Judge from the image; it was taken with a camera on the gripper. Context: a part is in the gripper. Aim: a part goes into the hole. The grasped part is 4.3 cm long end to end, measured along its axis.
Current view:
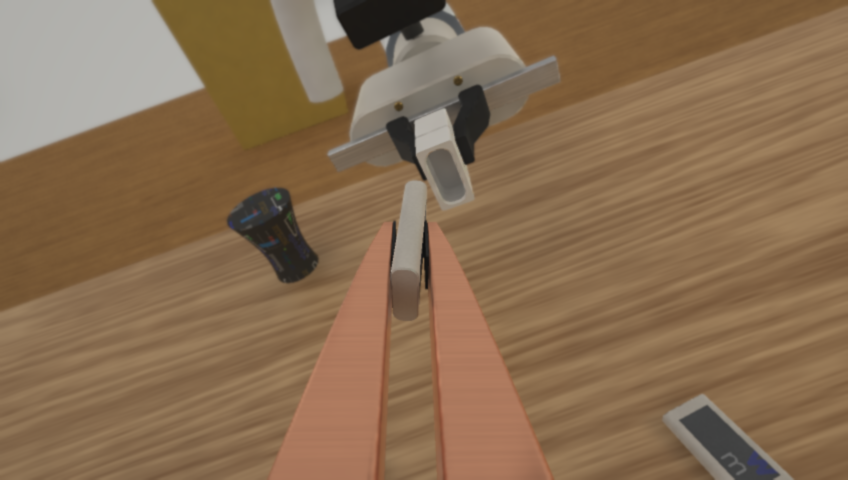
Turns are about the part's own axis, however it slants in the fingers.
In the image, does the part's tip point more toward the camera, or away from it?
away
